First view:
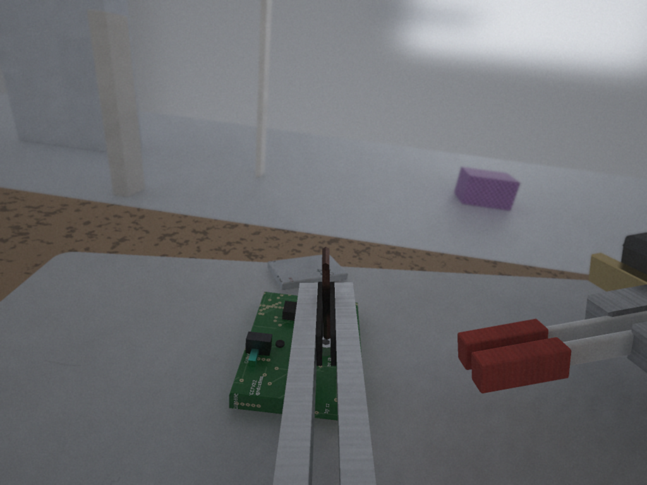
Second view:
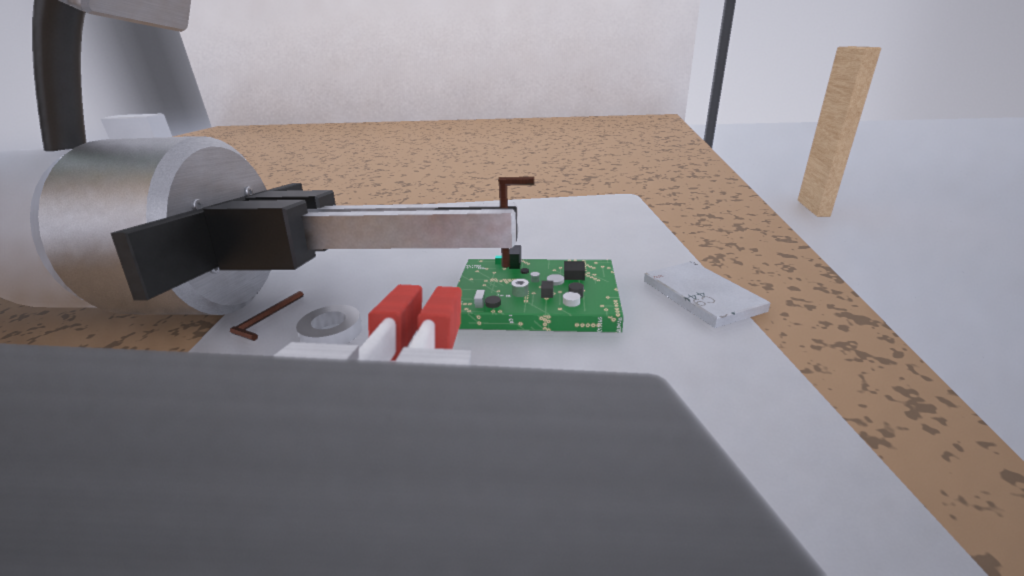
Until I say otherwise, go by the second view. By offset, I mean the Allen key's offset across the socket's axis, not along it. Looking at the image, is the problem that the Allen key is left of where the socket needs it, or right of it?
It's left of it.
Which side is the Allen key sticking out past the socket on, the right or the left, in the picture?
left
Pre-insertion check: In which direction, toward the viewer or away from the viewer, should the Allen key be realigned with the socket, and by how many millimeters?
Toward the viewer, 0.7 mm
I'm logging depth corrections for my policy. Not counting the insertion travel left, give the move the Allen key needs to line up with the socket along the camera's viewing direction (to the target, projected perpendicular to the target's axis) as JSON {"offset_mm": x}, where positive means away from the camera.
{"offset_mm": -0.7}
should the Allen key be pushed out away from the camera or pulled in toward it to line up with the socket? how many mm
pulled in toward the camera, 0.7 mm
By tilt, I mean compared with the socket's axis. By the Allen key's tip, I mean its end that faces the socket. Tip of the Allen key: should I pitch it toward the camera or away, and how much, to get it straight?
Away, 7.5°
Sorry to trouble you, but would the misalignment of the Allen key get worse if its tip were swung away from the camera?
No
